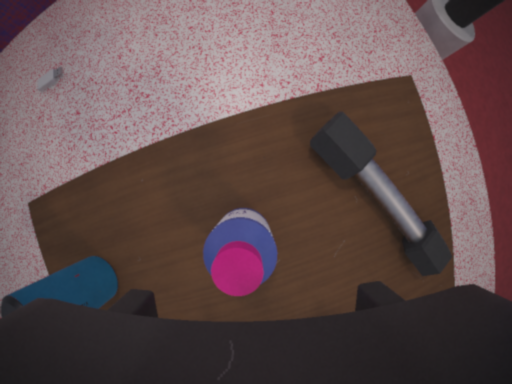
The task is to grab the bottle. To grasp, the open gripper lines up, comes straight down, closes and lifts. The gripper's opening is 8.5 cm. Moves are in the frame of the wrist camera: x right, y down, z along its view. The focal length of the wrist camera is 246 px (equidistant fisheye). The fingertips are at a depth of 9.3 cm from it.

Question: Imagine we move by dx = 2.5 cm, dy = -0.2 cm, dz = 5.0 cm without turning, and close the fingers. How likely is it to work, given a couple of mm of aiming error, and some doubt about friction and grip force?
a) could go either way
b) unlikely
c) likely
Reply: b

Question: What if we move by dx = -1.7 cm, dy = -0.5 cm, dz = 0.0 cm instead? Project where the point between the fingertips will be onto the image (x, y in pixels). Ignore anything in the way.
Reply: (214, 296)

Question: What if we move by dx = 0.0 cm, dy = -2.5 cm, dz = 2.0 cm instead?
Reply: (256, 239)

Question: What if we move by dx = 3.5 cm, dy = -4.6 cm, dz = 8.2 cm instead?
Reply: (304, 192)

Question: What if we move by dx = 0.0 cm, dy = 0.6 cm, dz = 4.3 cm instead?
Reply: (256, 284)

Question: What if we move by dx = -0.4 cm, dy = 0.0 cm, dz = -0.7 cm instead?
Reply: (246, 315)

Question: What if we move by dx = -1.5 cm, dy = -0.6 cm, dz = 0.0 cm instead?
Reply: (219, 293)

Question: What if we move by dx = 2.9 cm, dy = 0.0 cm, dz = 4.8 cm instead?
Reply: (304, 270)

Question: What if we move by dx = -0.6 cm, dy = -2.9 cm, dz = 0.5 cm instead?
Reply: (242, 236)
